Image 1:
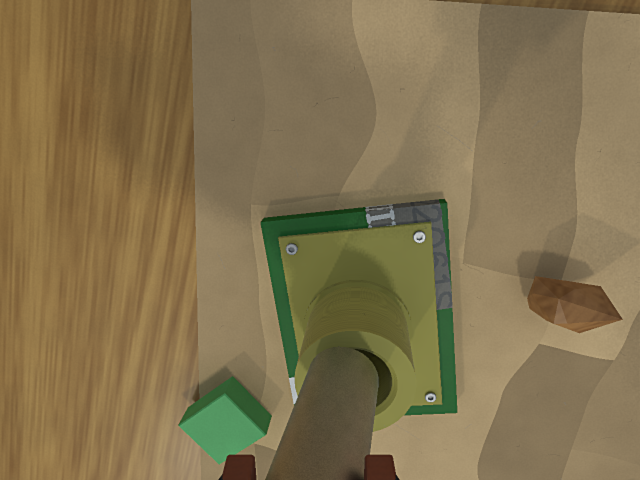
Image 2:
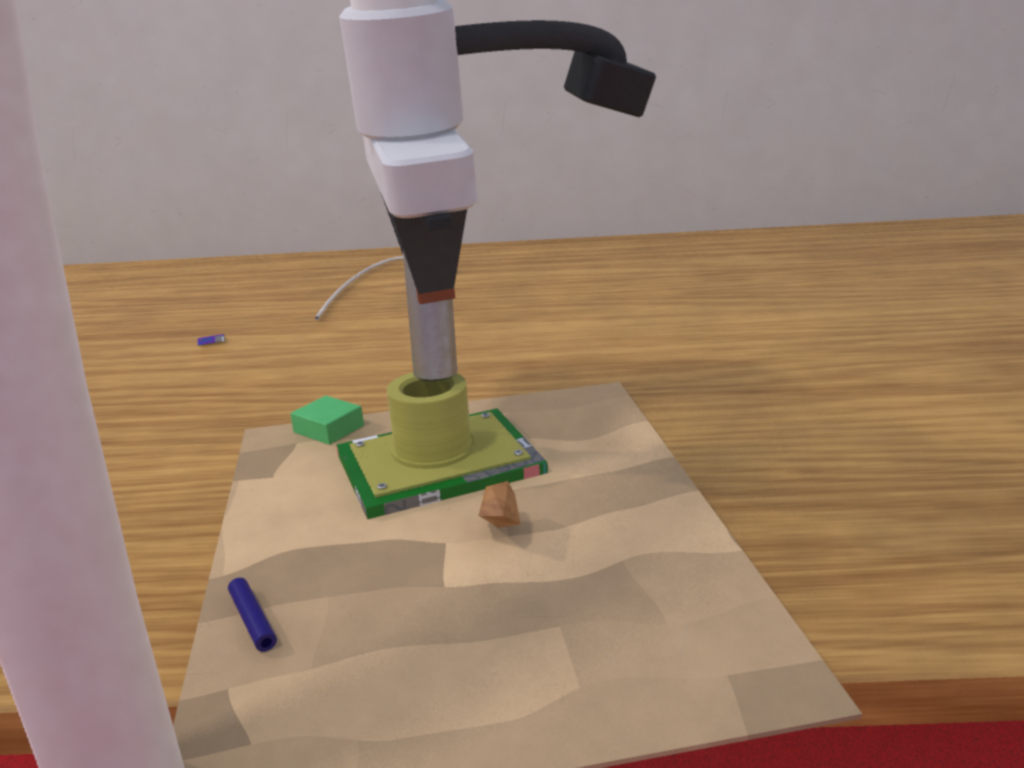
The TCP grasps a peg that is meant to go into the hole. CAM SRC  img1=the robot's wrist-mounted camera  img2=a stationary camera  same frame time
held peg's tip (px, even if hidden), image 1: (343, 375)
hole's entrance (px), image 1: (354, 384)
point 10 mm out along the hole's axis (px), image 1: (353, 401)
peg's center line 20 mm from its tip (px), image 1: (335, 409)
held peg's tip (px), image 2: (435, 375)
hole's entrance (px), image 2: (426, 385)
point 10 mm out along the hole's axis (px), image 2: (424, 369)
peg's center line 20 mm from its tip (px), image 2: (433, 342)
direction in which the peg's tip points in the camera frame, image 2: [0.04, 0.95, 0.32]
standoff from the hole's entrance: 3.7 mm
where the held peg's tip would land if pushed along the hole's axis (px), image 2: (436, 381)
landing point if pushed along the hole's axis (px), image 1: (344, 369)

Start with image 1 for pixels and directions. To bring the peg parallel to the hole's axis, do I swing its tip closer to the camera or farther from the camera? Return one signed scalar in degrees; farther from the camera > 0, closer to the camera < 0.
-2

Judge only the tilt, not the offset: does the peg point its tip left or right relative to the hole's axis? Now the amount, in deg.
5° right

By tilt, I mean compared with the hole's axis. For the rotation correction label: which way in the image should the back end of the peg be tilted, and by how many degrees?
Right, 5°

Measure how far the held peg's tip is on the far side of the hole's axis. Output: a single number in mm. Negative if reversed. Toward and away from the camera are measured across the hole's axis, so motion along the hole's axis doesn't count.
-6.3

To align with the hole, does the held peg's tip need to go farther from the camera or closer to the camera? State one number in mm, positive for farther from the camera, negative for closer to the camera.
6.3

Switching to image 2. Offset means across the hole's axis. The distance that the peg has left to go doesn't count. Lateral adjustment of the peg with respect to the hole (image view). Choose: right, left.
Left

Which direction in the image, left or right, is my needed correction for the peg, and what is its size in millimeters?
Left, 5.9 mm
